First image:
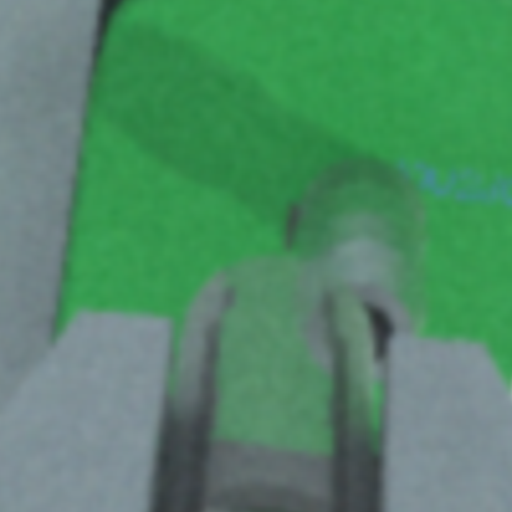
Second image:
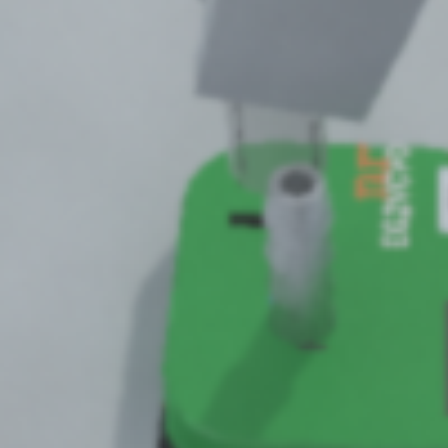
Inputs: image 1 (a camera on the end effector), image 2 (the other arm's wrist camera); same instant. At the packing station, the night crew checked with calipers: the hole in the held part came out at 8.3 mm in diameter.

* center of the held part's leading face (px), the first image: (276, 343)
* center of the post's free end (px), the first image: (359, 334)
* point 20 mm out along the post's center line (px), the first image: (357, 475)
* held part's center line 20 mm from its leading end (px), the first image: (268, 483)
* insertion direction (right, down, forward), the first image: [0.03, -0.33, 0.94]
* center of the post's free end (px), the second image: (297, 183)
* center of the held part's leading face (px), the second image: (278, 164)
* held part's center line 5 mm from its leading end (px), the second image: (276, 128)
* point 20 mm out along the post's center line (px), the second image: (291, 42)
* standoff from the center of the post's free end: 7.3 mm
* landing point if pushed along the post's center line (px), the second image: (281, 214)
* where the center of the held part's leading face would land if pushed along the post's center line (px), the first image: (280, 297)

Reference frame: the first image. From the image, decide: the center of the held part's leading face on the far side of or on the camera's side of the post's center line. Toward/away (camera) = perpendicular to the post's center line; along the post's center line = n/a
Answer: camera's side

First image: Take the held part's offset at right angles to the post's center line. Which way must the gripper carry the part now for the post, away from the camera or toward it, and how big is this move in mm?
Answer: Away from the camera, 2.1 mm.

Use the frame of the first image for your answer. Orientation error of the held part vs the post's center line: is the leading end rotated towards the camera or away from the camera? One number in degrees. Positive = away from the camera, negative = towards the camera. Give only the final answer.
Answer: 1

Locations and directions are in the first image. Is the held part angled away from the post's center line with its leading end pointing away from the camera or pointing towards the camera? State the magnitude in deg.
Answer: away, 1°

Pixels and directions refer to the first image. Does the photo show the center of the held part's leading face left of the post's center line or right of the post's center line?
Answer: left

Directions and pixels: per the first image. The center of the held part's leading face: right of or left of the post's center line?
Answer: left

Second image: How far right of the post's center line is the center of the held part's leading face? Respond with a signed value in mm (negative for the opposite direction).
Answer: -1.9

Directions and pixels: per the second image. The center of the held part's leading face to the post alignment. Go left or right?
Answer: right
